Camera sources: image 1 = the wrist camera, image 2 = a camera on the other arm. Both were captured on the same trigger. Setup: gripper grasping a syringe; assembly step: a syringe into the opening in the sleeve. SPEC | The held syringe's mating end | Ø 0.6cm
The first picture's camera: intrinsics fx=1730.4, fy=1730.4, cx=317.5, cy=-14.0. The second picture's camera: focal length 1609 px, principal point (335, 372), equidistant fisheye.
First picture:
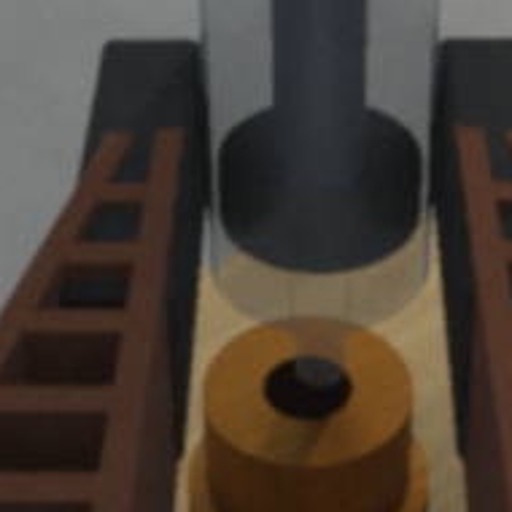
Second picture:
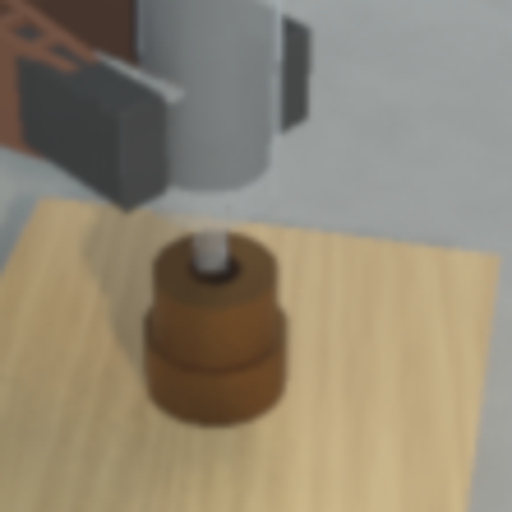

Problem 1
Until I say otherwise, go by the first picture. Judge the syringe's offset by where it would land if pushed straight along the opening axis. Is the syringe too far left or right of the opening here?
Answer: right
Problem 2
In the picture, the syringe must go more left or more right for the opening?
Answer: More left
